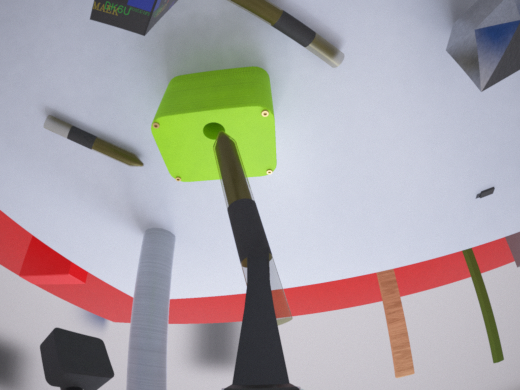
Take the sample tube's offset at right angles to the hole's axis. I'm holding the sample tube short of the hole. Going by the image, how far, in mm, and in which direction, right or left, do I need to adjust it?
4.5 mm, left

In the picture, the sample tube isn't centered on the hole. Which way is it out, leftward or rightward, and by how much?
Rightward, 4.5 mm

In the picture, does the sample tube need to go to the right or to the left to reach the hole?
It needs to go to the left.

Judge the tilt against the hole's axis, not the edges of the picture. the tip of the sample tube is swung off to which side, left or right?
left

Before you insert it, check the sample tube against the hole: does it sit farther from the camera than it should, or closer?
Closer

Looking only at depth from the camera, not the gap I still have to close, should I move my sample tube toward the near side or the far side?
Toward the far side.
